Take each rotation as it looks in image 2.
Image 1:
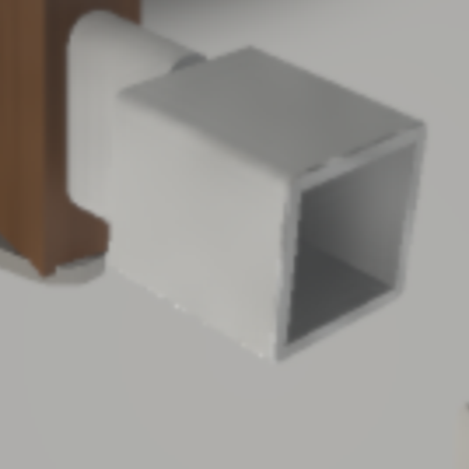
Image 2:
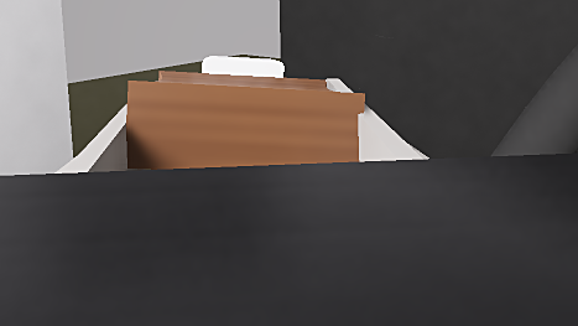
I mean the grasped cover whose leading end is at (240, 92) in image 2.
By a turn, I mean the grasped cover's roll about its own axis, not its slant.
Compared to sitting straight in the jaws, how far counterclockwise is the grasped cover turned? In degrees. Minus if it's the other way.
-5

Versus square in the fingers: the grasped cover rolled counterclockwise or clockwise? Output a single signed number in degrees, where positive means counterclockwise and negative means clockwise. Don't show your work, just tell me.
-5

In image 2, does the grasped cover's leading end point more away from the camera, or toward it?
Away

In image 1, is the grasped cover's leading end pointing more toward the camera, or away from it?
Toward
